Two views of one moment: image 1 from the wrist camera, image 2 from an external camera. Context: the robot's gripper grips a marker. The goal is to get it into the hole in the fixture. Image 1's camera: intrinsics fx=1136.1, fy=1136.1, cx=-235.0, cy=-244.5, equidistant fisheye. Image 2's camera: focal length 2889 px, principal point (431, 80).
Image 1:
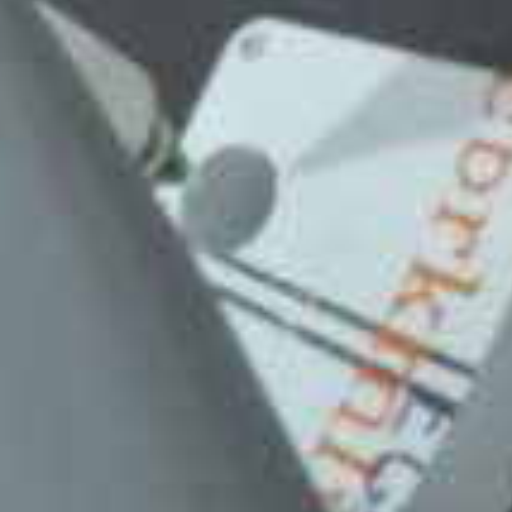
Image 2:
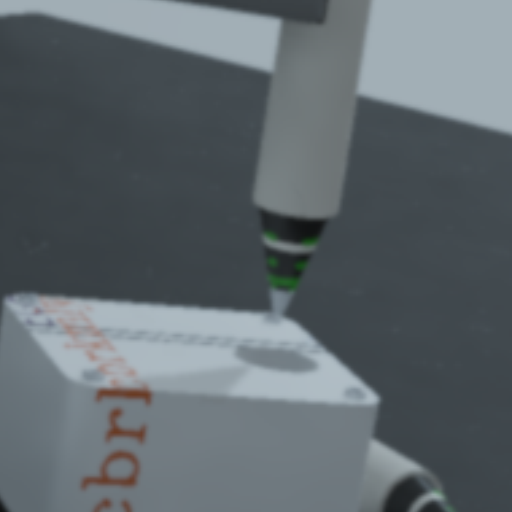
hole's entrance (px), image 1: (227, 199)
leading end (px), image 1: (197, 183)
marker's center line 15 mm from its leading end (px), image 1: (140, 148)
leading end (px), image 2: (277, 315)
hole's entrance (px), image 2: (276, 359)
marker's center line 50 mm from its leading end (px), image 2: (313, 90)
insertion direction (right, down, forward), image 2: [-0.18, 0.97, 0.15]
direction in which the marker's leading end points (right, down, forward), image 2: [-0.16, 0.97, 0.19]
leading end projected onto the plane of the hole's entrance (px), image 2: (270, 358)
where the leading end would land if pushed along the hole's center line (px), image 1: (232, 202)

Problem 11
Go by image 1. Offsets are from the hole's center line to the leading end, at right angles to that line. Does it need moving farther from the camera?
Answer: Yes.

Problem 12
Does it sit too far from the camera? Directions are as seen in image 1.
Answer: No.

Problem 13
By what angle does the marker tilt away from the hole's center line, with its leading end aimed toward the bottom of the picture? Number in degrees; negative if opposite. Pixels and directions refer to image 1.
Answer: 2

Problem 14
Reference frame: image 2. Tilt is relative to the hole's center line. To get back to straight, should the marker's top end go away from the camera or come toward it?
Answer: Away

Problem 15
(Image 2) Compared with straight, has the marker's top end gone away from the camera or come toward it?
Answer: Toward

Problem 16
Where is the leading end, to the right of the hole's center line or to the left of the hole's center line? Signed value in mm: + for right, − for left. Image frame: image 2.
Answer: -1.3
